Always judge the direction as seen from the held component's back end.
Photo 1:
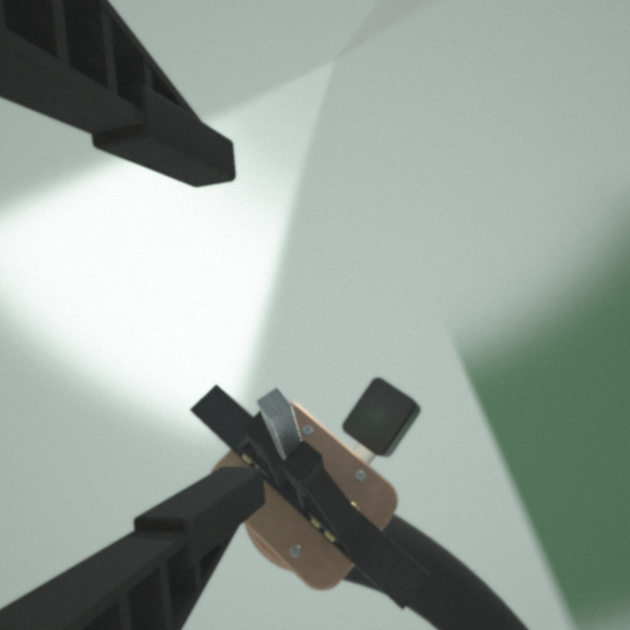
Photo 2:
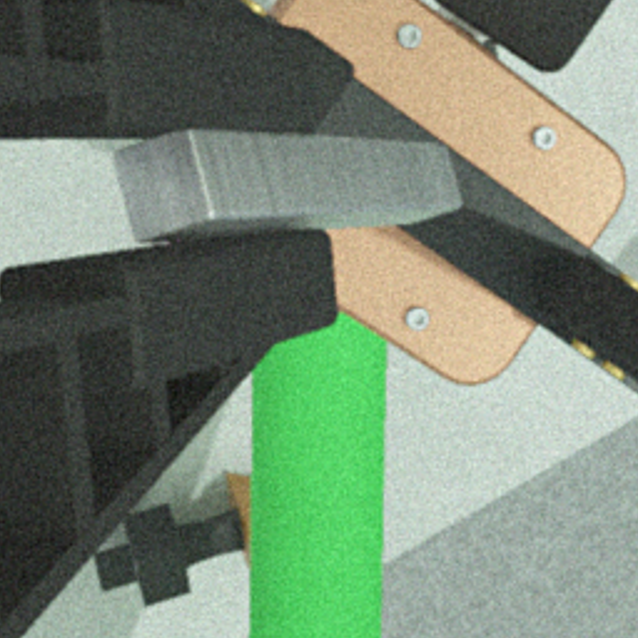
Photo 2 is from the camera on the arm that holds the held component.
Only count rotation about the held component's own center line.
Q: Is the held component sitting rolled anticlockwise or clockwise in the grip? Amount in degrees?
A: anticlockwise, 13°
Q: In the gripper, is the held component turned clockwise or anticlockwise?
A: anticlockwise
